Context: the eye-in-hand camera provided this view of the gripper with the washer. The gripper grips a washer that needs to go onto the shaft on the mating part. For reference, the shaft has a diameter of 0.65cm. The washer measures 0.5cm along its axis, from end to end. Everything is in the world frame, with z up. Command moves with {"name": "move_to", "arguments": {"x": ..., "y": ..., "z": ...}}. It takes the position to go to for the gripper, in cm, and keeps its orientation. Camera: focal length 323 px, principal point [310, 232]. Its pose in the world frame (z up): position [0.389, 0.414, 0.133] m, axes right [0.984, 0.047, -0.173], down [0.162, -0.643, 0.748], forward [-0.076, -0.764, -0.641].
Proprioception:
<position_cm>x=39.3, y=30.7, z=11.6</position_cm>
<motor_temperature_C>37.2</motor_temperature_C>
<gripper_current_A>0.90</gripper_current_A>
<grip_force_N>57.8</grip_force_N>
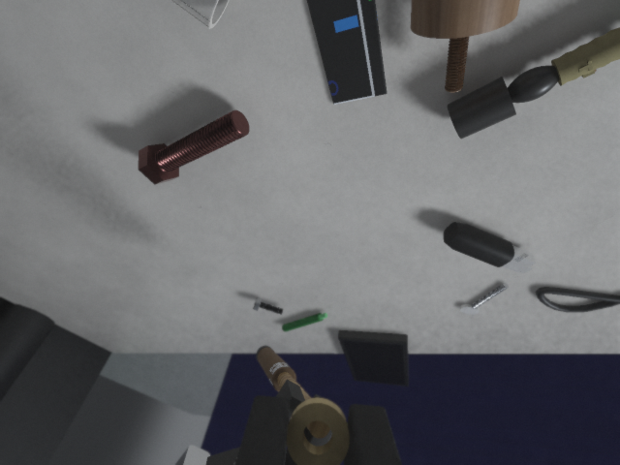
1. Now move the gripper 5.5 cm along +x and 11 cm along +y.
{"name": "move_to", "arguments": {"x": 44.8, "y": 41.7, "z": 11.6}}
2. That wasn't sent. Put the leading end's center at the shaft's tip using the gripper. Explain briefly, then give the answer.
Now at x=39.3, y=30.7, z=11.6
Move by x=0.1, y=-0.3, z=-0.2
x: 39.3 + 0.1 = 39.4
y: 30.7 - 0.3 = 30.4
z: 11.6 - 0.2 = 11.4
So: {"name": "move_to", "arguments": {"x": 39.4, "y": 30.4, "z": 11.4}}
